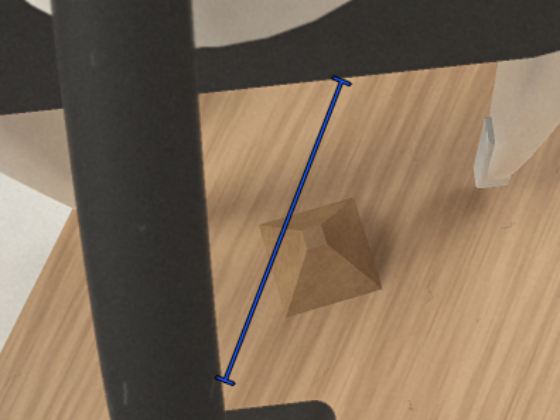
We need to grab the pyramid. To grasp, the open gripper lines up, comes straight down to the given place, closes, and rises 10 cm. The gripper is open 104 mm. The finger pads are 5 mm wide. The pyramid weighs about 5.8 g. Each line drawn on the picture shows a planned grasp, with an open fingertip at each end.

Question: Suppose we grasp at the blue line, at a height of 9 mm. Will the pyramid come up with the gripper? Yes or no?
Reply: No
